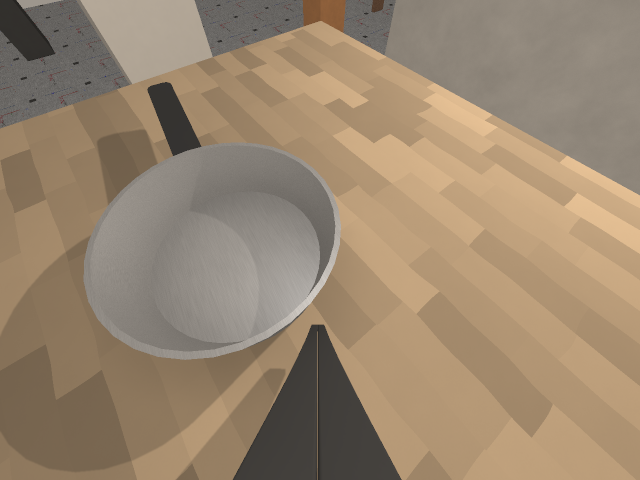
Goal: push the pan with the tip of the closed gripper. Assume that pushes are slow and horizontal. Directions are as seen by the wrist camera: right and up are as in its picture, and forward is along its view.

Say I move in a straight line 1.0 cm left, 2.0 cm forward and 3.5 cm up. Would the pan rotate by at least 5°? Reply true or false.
true

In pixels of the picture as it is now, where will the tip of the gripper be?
(302, 266)

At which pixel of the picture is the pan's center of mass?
(229, 239)
